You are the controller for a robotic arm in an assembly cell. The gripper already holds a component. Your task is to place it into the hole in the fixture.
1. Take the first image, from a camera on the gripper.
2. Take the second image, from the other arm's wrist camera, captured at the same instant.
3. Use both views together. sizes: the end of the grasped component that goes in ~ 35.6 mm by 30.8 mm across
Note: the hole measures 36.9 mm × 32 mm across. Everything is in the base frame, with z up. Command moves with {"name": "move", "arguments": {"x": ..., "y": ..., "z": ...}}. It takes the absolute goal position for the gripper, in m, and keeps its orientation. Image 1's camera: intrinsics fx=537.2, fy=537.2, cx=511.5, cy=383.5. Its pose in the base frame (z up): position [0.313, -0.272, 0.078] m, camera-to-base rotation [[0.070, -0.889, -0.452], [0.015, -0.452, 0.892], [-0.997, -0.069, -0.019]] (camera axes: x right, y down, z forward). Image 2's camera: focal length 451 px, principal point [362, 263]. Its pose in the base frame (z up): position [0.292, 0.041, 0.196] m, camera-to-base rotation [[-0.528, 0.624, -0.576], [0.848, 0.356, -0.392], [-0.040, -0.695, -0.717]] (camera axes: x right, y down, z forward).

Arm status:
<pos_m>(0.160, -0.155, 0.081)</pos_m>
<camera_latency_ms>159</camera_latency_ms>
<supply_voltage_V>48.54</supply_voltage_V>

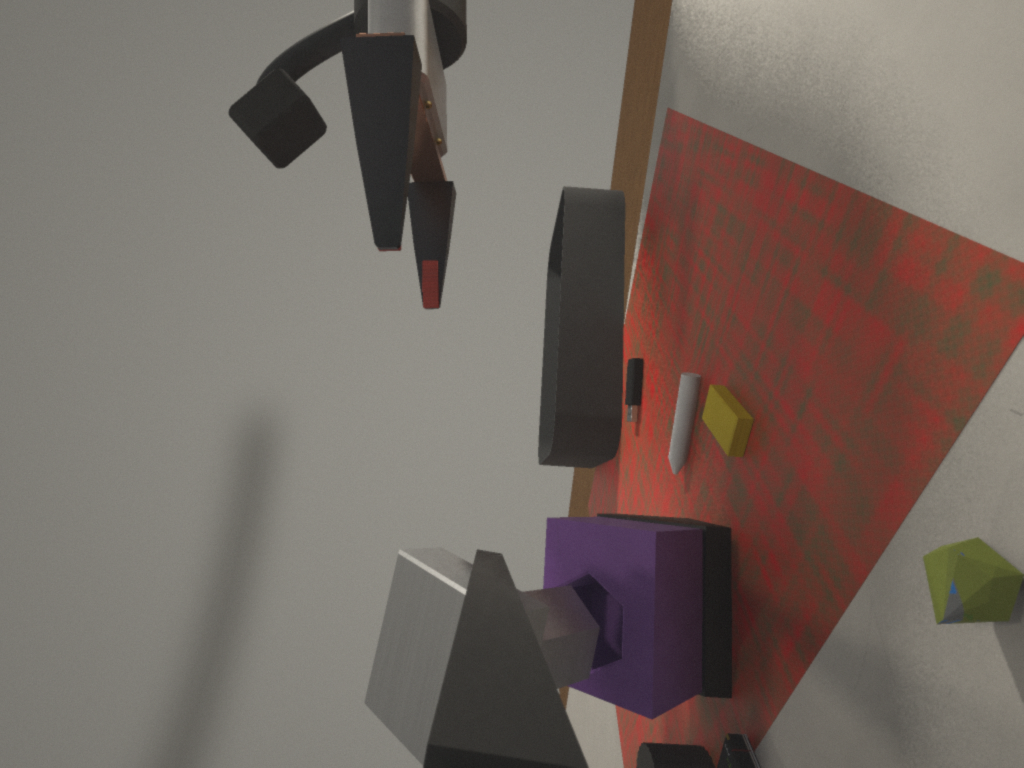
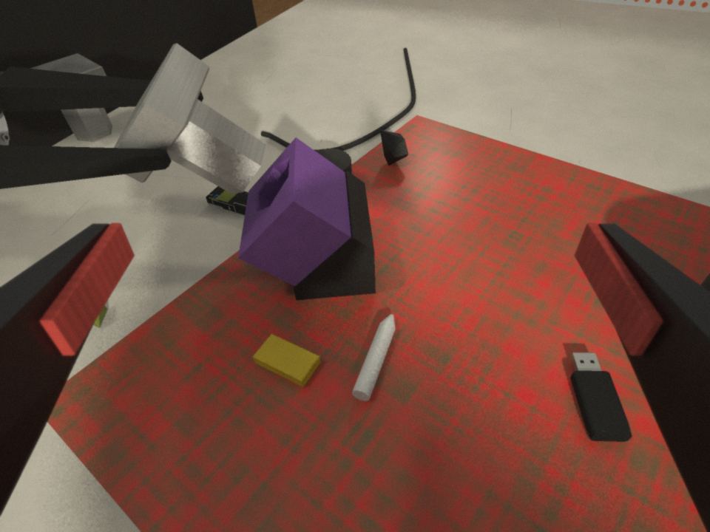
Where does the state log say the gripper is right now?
(0.160, -0.155, 0.081)
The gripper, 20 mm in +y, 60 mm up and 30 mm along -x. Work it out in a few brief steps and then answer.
Now at (0.160, -0.155, 0.081)
Move by (-0.030, 0.020, 0.060)
x: 0.160 - 0.030 = 0.130
y: -0.155 + 0.020 = -0.135
z: 0.081 + 0.060 = 0.141
Answer: {"name": "move", "arguments": {"x": 0.130, "y": -0.135, "z": 0.141}}
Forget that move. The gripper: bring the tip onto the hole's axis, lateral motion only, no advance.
{"name": "move", "arguments": {"x": 0.161, "y": -0.154, "z": 0.081}}
